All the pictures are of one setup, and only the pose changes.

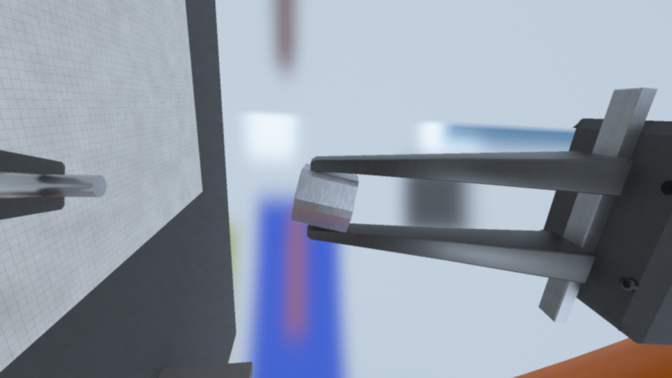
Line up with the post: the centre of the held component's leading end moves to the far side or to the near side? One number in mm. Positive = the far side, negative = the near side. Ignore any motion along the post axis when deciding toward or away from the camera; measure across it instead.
-0.3
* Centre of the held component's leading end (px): (298,191)
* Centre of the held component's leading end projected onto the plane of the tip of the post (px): (100,190)

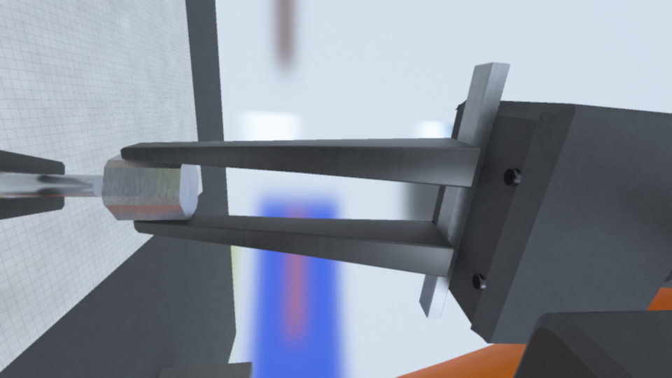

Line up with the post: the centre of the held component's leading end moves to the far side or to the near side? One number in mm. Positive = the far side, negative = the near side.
0.0
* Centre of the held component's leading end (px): (121,186)
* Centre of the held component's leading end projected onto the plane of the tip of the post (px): (99,186)

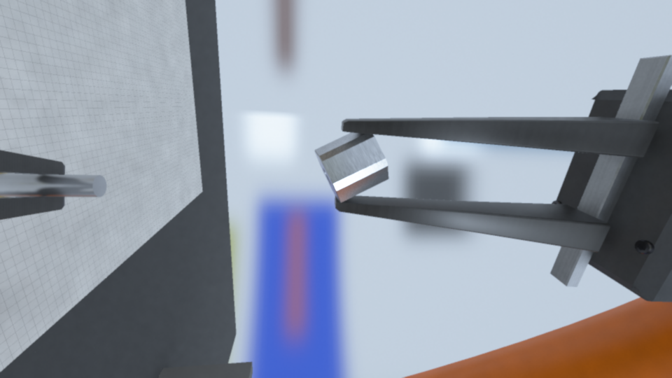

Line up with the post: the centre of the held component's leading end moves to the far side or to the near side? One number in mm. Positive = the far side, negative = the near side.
+1.3
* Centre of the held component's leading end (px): (327,176)
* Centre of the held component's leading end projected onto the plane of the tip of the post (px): (97,172)

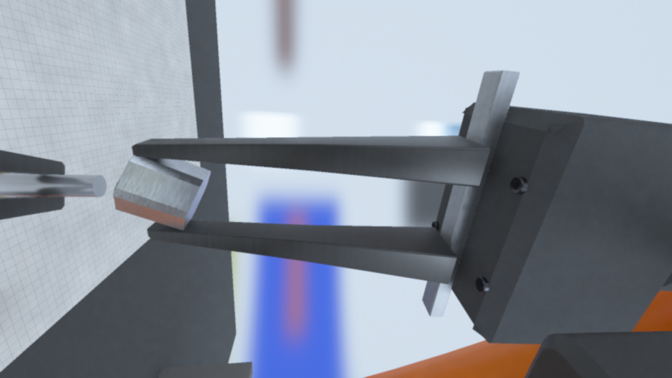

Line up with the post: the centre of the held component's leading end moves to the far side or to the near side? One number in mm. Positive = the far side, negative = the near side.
+0.4
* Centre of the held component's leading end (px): (132,177)
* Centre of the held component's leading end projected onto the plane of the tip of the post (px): (99,176)

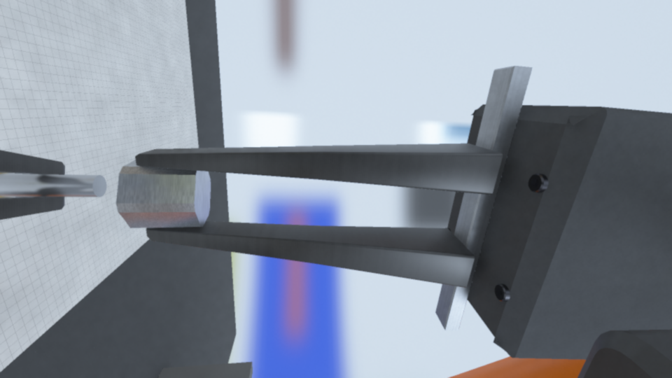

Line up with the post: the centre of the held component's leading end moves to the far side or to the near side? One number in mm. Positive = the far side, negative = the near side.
+2.3
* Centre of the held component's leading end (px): (134,193)
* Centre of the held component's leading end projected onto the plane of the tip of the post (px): (95,193)

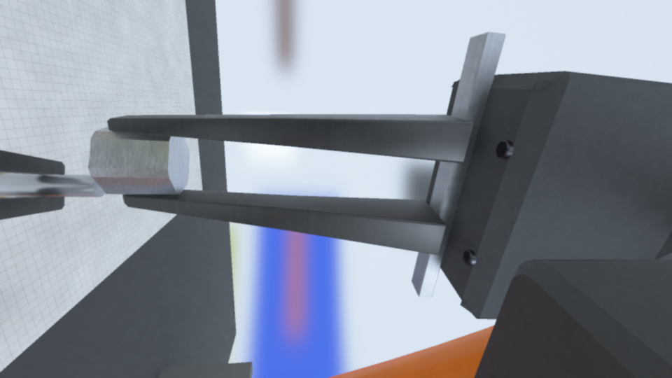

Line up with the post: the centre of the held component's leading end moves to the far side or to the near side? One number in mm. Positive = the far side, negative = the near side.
0.0
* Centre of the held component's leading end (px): (109,159)
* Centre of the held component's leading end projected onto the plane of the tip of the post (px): (99,159)

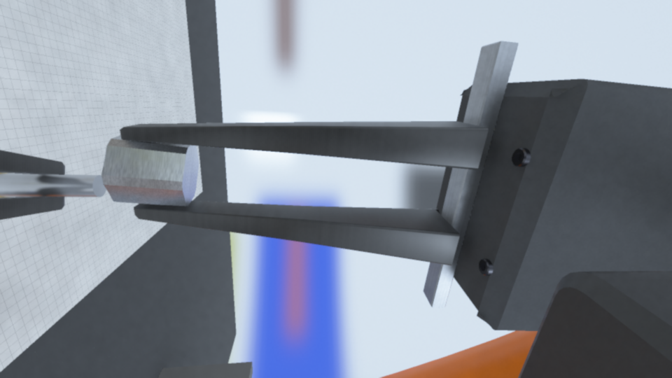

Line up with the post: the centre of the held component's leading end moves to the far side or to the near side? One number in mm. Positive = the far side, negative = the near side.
+2.1
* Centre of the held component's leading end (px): (120,167)
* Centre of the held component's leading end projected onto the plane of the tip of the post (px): (95,166)
